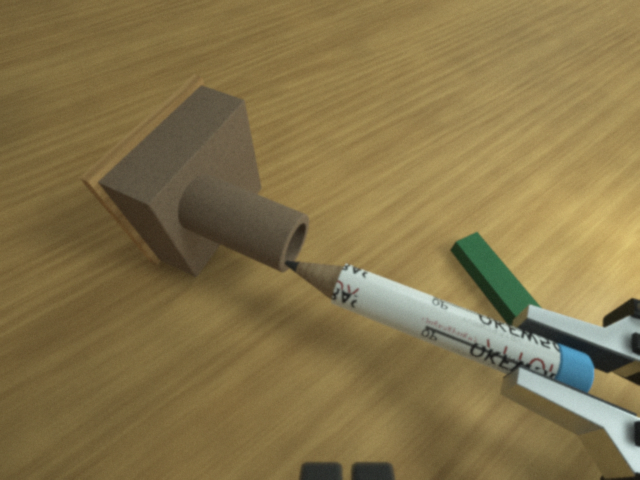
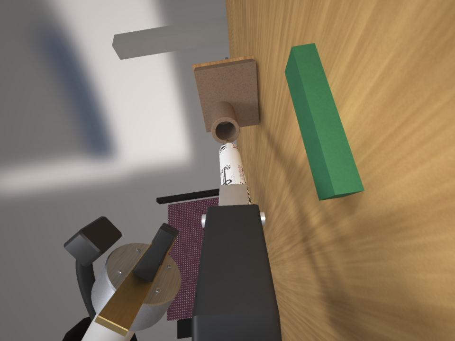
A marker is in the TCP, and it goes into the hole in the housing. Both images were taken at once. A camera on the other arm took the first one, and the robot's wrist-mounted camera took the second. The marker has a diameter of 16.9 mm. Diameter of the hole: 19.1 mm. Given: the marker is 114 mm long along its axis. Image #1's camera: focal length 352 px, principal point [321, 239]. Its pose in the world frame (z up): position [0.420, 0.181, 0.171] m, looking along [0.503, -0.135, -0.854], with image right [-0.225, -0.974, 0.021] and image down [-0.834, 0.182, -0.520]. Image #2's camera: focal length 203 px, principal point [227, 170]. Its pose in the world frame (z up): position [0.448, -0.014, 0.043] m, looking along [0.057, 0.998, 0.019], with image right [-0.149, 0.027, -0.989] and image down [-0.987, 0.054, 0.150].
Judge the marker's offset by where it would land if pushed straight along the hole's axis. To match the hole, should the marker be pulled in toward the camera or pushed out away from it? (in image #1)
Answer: Pushed out
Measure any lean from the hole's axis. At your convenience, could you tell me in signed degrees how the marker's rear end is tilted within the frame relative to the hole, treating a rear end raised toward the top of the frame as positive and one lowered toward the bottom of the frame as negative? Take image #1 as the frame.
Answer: +2.5°
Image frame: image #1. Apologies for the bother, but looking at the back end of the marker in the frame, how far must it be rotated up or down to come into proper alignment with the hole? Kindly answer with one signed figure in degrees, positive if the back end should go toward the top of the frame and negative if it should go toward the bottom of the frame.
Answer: -2.5°
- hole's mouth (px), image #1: [295, 243]
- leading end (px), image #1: [285, 262]
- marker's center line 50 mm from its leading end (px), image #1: [402, 308]
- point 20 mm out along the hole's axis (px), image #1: [338, 262]
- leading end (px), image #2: [227, 140]
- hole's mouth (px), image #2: [225, 131]
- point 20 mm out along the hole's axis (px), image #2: [227, 141]
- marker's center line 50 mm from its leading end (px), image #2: [231, 167]
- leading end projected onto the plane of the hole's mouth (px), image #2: [227, 140]
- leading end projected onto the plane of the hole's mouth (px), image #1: [284, 262]
